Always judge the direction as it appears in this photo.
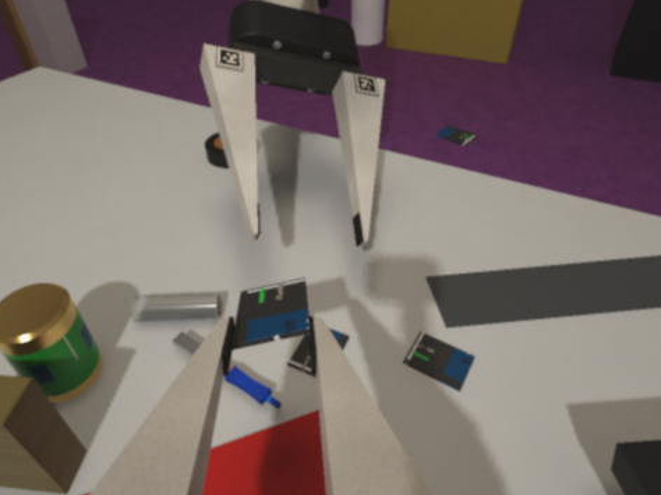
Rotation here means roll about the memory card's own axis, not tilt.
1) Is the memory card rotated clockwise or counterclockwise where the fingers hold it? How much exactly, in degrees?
14° counterclockwise

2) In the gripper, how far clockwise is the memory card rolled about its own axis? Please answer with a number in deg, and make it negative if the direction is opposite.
-14
